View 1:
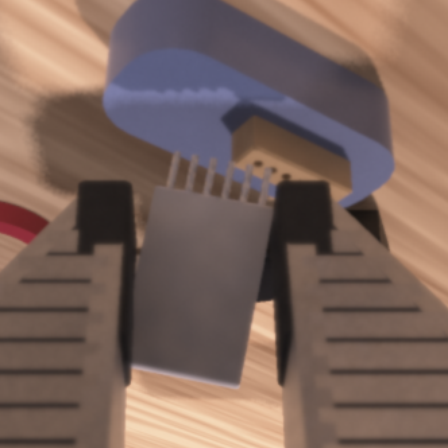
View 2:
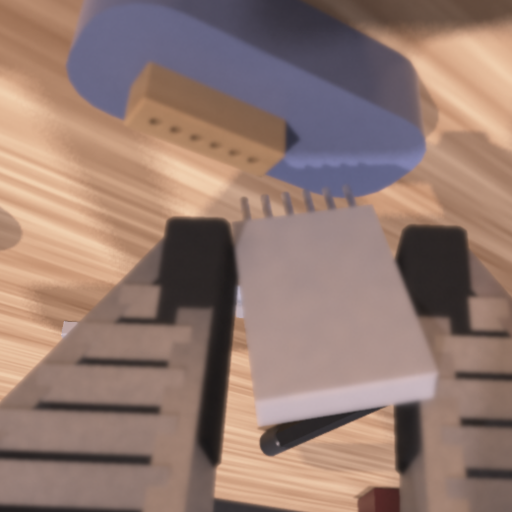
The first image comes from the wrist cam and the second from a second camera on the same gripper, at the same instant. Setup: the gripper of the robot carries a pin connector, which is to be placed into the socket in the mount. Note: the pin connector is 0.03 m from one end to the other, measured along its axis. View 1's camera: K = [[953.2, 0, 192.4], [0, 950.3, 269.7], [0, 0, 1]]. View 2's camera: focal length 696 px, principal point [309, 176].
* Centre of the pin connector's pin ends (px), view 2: [295, 193]
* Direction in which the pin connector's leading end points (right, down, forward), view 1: [0.20, -0.96, 0.20]
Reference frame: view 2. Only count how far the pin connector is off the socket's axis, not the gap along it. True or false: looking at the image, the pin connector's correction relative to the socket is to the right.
False
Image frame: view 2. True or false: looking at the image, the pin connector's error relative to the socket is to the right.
True
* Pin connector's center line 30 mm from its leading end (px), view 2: [348, 399]
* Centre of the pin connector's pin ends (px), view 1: [223, 160]
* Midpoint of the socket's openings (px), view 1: [292, 180]
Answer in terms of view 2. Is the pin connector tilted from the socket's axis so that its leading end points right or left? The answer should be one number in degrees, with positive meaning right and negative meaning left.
-8
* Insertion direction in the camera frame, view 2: [0.00, -0.82, 0.57]
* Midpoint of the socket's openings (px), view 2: [206, 142]
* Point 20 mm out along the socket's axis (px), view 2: [189, 302]
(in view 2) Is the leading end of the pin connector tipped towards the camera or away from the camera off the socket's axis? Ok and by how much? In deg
Away, 20°
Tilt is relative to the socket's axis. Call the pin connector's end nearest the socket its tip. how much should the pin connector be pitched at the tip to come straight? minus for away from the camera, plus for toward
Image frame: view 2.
+20°
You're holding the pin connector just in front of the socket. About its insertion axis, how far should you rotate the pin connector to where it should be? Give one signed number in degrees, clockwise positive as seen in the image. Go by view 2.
+34°
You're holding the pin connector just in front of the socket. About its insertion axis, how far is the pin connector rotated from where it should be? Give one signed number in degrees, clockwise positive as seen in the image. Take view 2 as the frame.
-34°
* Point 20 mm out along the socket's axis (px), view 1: [295, 300]
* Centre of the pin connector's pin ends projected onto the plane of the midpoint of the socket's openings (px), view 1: [223, 147]
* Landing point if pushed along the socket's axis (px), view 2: [295, 178]
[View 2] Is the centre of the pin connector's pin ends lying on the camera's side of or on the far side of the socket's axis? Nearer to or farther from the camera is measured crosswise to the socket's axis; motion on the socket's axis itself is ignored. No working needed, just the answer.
Far side
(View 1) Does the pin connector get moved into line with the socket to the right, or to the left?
right
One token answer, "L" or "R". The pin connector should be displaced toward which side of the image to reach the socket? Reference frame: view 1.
R
